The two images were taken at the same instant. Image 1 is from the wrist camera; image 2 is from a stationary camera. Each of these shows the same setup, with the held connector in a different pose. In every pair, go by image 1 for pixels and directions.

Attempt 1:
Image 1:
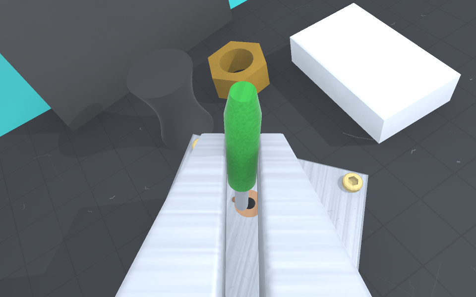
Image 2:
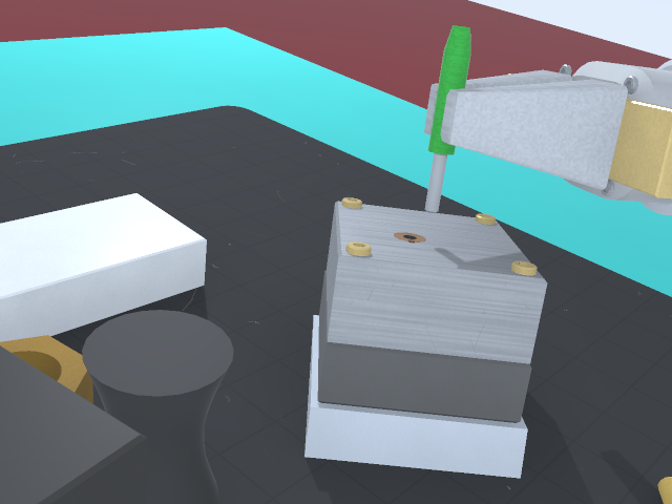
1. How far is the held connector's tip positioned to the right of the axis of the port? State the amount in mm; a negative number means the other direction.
-2.4

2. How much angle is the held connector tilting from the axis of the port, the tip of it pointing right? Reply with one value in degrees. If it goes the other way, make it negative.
0

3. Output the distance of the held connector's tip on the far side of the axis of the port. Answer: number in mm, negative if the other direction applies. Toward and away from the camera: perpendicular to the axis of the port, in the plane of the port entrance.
-4.5

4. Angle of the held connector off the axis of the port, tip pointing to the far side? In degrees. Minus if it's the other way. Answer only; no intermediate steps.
0

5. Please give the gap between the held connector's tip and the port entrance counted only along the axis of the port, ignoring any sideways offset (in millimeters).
8.8 mm

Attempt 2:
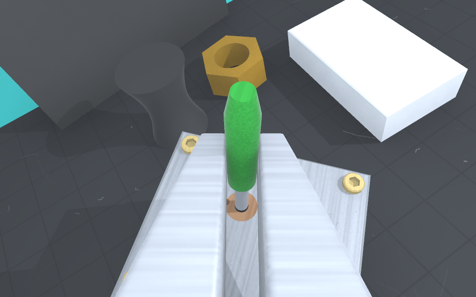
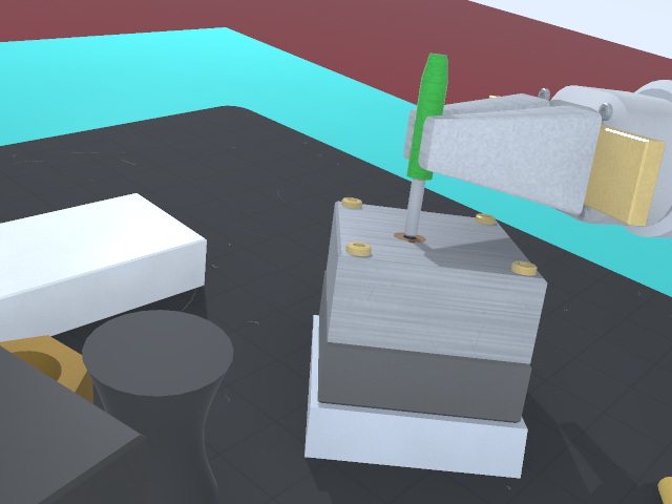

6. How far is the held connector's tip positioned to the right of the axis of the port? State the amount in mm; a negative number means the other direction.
0.0

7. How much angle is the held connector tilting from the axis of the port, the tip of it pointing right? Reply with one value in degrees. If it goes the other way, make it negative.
0

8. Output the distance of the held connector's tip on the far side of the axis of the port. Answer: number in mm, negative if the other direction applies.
0.0

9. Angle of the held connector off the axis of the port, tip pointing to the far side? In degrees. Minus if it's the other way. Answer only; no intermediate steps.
0

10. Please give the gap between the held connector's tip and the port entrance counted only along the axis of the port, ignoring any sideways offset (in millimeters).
0.6 mm
